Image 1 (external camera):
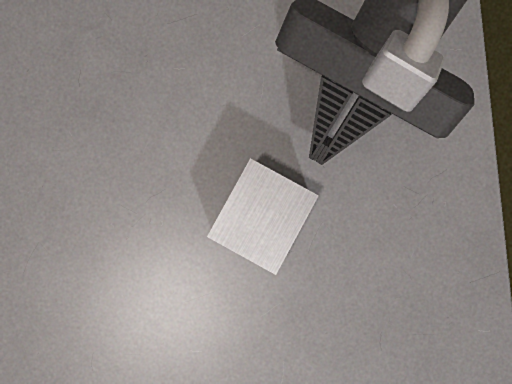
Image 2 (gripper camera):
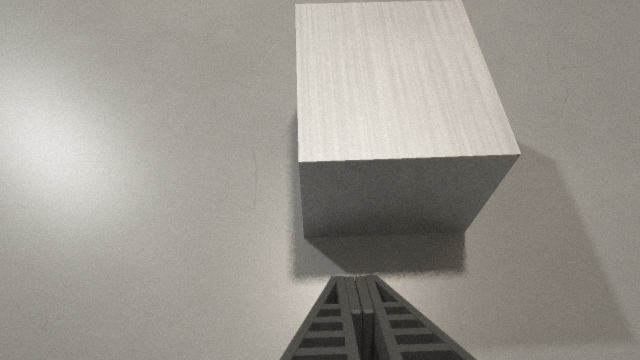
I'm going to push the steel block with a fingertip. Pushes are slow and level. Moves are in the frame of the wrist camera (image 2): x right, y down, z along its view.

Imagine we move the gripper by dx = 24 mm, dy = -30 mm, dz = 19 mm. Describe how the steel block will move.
It slides, and turns counterclockwise by about 10° (seen from above).

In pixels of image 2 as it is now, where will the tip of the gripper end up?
[429, 180]

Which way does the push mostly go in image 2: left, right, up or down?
up

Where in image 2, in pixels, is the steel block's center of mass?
[381, 120]

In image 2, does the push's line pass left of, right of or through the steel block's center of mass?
Right of it

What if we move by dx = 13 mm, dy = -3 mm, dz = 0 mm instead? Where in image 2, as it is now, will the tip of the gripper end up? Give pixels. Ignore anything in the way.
[407, 289]

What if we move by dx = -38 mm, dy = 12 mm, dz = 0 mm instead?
[203, 350]
